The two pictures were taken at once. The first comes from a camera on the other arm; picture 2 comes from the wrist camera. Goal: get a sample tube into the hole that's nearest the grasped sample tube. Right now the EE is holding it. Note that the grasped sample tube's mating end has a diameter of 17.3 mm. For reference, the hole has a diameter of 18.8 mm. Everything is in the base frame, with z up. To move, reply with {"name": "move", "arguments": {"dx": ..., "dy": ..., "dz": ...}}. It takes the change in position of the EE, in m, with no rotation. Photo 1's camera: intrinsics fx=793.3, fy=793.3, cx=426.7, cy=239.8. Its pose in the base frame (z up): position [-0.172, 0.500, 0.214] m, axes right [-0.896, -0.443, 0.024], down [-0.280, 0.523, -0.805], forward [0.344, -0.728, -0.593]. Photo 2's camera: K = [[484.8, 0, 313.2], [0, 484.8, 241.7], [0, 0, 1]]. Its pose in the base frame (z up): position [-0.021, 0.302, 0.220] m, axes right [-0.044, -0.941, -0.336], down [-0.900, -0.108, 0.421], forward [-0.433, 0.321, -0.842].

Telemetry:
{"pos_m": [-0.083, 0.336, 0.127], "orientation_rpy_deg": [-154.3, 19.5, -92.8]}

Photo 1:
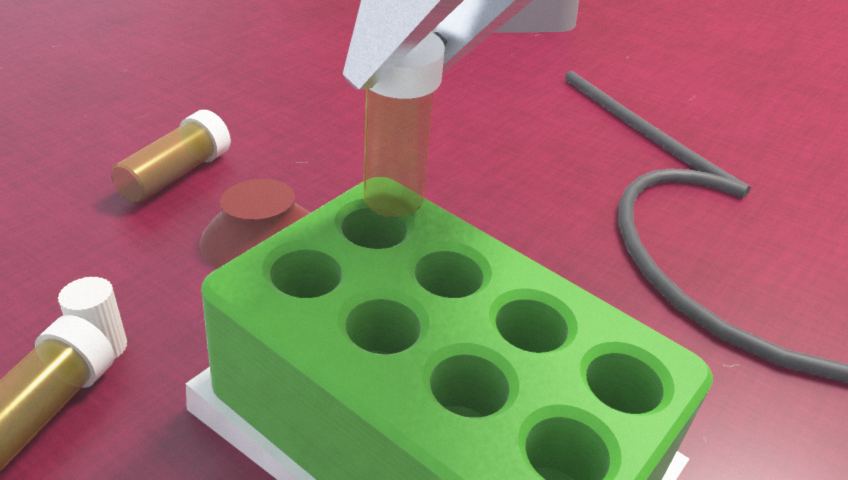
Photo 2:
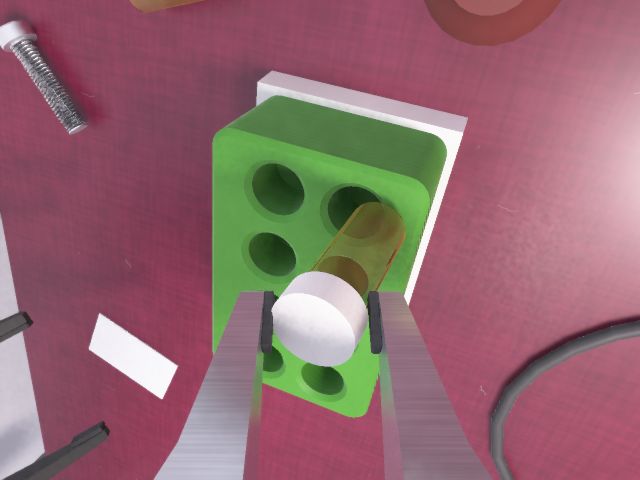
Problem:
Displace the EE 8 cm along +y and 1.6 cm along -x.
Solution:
{"name": "move", "arguments": {"dx": -0.016, "dy": 0.080, "dz": 0.000}}

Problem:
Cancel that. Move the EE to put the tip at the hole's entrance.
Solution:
{"name": "move", "arguments": {"dx": 0.001, "dy": 0.009, "dz": -0.003}}

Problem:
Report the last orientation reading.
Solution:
[-154.3, 19.5, -92.8]
